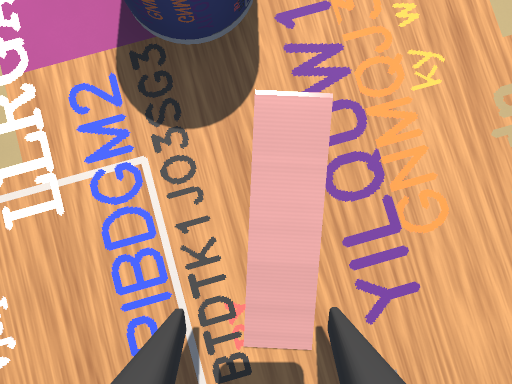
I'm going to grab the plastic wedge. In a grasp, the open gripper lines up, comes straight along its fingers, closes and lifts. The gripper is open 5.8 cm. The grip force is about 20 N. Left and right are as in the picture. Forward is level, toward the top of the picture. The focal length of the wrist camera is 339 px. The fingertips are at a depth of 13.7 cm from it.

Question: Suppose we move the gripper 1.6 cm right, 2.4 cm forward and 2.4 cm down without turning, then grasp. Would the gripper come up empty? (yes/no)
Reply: no

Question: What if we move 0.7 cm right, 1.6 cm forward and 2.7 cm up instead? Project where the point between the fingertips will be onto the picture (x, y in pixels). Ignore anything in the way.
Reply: (279, 294)

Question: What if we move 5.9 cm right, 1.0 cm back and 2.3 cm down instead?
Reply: (382, 327)

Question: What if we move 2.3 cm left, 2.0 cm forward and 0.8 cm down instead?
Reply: (203, 266)
